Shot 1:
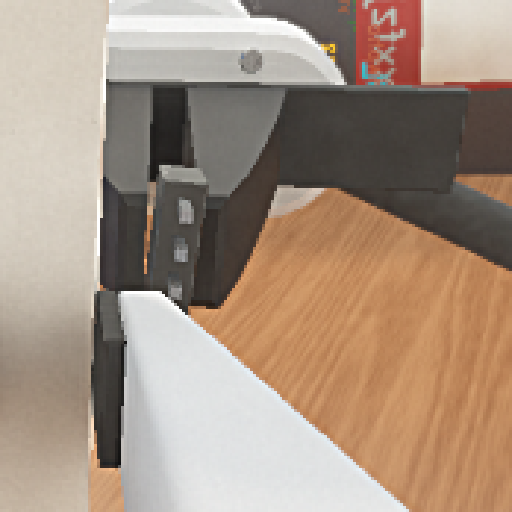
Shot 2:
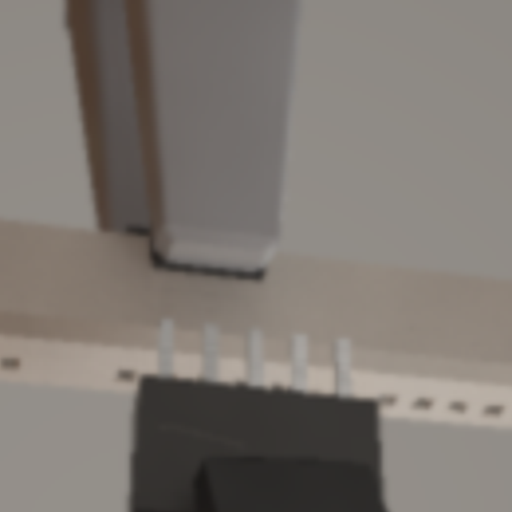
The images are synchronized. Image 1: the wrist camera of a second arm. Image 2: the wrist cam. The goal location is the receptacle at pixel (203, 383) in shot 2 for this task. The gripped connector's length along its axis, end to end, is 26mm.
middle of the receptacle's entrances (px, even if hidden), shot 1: (36, 308)
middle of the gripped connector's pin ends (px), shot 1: (175, 293)
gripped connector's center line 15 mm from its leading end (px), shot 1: (170, 268)
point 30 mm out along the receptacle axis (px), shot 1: (54, 245)
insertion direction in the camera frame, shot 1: [-0.13, 0.35, -0.93]
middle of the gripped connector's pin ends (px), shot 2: (254, 333)
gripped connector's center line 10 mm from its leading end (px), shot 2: (254, 407)
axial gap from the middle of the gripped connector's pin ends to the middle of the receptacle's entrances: 5.0 mm
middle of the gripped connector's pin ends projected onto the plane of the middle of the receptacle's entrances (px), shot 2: (251, 297)
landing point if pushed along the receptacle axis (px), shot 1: (176, 305)

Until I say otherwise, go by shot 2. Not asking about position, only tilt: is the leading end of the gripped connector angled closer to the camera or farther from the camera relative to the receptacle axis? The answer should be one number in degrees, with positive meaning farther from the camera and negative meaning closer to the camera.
1

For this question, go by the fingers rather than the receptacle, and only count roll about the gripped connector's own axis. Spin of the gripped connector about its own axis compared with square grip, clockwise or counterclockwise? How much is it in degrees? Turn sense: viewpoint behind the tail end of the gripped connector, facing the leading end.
4° counterclockwise

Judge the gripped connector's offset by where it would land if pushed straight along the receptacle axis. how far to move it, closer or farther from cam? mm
farther, 16.5 mm

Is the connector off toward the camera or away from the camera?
toward the camera

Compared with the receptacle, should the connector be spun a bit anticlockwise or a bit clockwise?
clockwise

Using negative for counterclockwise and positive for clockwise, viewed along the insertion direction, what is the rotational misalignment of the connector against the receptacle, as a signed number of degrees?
-4°

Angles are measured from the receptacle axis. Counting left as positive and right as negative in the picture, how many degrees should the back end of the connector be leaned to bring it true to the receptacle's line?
-4°

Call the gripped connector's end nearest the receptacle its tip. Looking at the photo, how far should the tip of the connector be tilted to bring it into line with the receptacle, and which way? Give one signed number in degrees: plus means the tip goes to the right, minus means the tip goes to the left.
-4°

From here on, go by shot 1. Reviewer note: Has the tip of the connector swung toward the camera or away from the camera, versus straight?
The tip has swung 4° toward the camera.

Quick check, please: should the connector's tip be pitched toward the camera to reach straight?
No

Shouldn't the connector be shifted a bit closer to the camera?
No

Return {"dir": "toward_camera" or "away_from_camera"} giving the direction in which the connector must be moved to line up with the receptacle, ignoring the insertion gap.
{"dir": "away_from_camera"}
